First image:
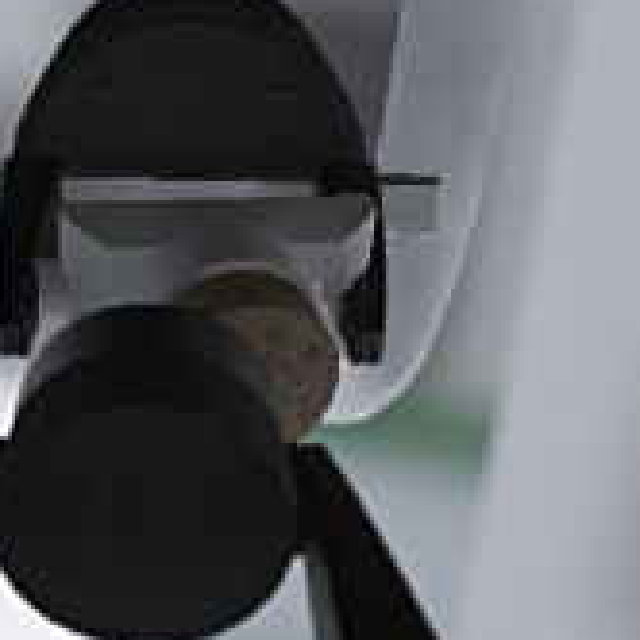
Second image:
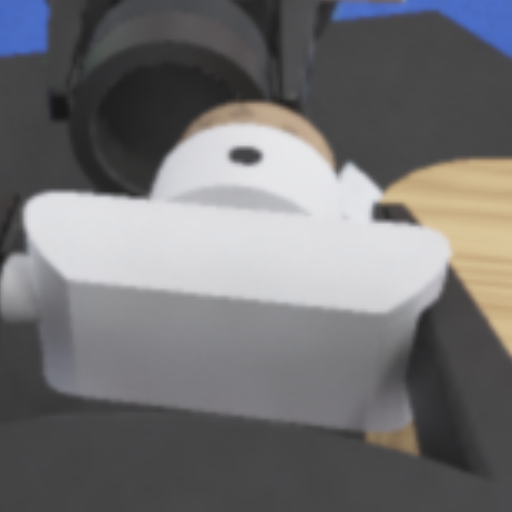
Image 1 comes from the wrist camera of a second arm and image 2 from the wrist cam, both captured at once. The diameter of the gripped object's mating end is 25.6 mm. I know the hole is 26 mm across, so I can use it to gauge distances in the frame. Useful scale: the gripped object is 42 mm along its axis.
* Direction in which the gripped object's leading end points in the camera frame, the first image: [0.09, 0.53, -0.84]
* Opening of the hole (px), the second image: [170, 135]
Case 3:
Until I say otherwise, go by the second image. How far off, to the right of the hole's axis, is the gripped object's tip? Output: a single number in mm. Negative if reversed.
14
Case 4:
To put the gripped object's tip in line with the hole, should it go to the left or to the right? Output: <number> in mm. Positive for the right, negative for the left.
-14
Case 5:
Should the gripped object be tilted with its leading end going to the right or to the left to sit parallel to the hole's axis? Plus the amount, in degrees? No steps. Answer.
Left, 7°
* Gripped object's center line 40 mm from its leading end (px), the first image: [209, 267]
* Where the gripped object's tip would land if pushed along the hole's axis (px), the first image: [254, 419]
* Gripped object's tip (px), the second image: [254, 169]
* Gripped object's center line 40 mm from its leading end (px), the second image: [222, 345]
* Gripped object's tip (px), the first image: [250, 385]
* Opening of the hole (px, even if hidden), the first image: [148, 421]
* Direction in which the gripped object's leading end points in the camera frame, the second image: [0.16, -0.57, 0.80]
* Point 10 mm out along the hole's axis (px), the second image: [167, 167]
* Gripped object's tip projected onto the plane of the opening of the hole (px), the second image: [253, 140]
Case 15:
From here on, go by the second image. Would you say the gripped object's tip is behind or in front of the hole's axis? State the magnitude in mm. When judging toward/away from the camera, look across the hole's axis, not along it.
0 mm
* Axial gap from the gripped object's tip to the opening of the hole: 9 mm
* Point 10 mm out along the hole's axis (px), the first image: [150, 383]
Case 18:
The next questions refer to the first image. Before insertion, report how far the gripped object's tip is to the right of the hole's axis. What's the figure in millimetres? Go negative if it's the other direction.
14
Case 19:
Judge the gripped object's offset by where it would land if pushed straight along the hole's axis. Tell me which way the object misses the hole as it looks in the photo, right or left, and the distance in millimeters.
Right, 14 millimeters
